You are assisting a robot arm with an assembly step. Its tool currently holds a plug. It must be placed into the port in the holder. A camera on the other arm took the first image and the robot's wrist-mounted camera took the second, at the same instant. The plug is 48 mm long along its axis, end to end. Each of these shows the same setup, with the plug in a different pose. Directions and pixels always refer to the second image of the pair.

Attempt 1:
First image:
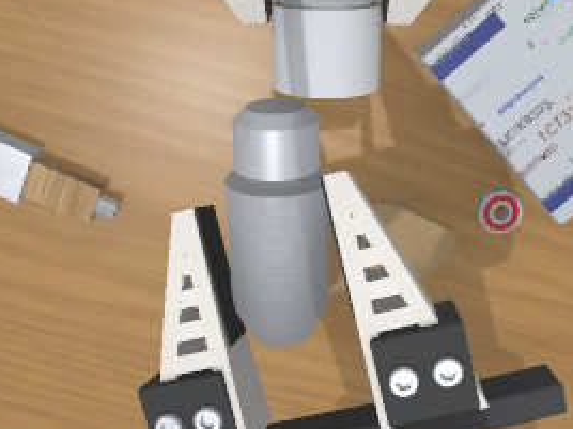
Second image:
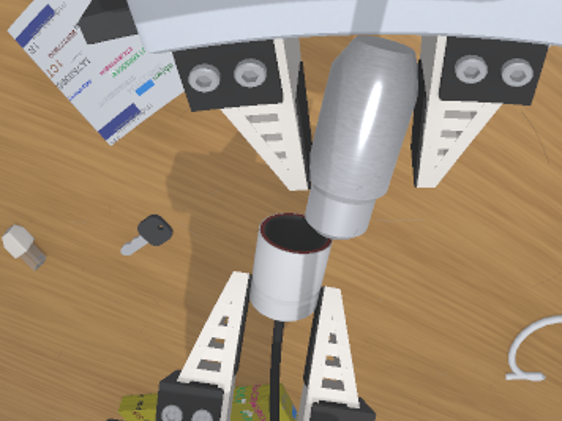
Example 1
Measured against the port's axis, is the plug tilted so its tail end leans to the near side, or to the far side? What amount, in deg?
0°
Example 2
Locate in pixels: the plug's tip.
[334, 227]
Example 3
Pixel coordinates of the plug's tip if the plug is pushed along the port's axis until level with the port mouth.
[331, 239]

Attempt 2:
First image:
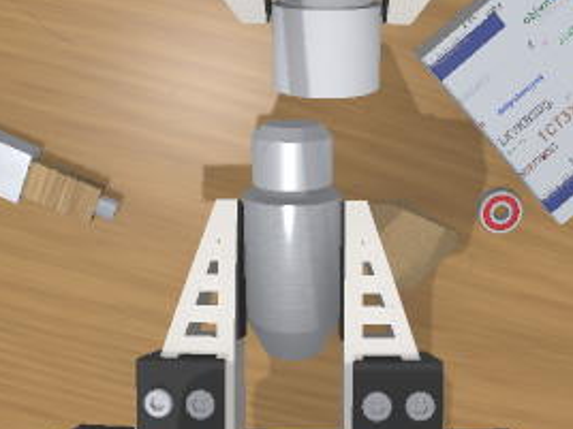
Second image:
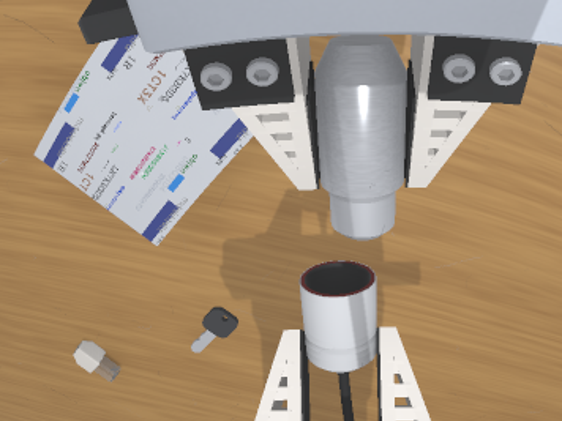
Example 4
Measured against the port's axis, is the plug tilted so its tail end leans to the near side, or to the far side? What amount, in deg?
8° to the near side
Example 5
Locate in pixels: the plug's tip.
[363, 228]
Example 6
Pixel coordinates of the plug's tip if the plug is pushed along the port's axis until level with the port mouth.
[363, 262]

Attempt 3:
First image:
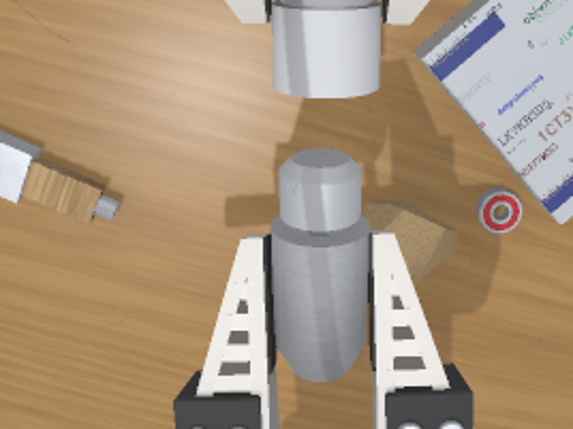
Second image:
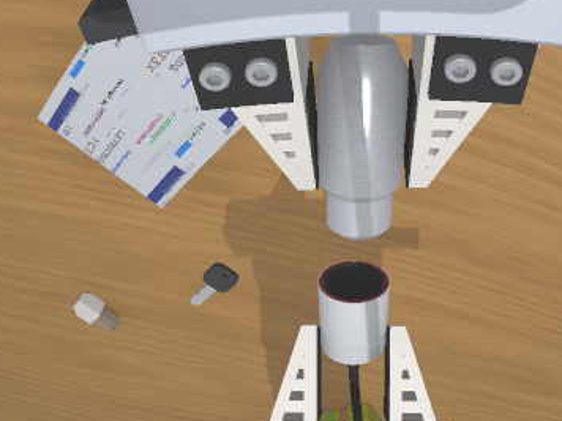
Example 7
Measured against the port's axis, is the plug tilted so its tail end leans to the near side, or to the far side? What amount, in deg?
0°
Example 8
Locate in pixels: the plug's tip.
[358, 228]
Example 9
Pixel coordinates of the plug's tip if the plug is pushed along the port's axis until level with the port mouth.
[357, 275]
